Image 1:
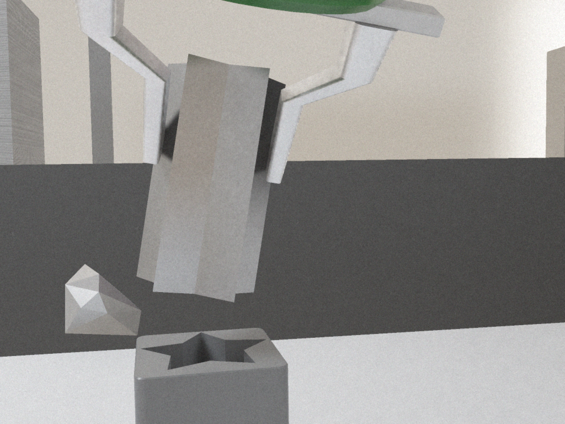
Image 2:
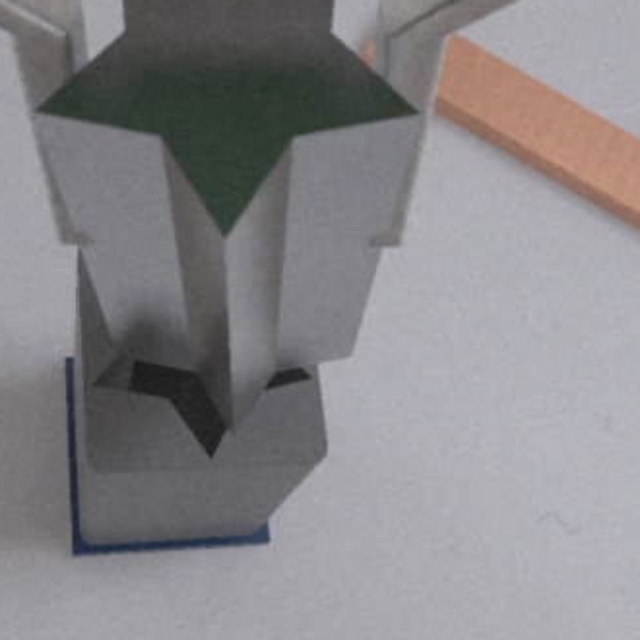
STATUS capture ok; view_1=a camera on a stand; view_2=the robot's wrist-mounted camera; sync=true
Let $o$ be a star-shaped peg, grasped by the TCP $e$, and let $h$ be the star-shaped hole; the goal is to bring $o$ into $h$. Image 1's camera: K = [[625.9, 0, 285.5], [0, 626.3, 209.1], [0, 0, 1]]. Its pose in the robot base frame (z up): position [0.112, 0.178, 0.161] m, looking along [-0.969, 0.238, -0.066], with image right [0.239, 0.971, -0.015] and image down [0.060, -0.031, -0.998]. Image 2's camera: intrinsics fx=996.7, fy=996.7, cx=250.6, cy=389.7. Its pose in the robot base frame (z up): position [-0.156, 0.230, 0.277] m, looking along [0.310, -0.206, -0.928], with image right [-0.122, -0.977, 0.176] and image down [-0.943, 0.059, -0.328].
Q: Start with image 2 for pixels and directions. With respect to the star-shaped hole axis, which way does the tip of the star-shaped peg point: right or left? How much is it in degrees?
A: 9° right
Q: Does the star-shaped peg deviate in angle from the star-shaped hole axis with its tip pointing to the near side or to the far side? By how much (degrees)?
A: 4° to the far side
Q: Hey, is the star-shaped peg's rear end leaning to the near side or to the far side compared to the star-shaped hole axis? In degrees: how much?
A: 4° to the near side
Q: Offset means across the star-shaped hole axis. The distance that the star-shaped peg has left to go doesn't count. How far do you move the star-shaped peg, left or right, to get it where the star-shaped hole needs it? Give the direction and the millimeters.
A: 4 mm left
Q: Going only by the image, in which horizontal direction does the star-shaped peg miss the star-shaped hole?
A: Rightward
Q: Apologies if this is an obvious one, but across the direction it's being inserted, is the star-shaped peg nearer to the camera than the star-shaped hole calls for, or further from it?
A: nearer
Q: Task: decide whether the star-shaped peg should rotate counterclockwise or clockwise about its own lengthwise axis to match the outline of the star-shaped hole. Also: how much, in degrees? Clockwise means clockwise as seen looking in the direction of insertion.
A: 6° counterclockwise
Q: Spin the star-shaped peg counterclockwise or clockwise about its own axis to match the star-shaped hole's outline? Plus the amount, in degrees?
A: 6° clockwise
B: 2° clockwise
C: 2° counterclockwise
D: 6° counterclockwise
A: D
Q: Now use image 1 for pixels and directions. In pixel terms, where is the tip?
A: (195, 287)
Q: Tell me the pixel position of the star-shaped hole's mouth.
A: (206, 349)
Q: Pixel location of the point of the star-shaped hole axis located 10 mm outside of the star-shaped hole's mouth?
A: (205, 319)
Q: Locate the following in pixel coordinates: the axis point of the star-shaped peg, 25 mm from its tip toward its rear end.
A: (206, 211)
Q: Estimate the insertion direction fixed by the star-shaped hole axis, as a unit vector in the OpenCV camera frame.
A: [0.02, 1.00, 0.07]
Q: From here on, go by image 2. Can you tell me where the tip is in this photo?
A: (235, 321)
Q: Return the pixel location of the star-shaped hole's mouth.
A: (201, 347)
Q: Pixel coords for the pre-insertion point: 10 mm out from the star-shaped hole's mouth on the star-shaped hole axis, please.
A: (208, 327)
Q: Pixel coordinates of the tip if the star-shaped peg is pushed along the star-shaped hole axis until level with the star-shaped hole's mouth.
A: (218, 362)
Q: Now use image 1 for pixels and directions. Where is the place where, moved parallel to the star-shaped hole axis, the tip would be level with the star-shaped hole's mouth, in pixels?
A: (196, 347)
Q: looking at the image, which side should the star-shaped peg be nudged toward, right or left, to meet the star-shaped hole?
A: right
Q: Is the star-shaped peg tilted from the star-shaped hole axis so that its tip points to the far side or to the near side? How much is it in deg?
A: 1° to the near side
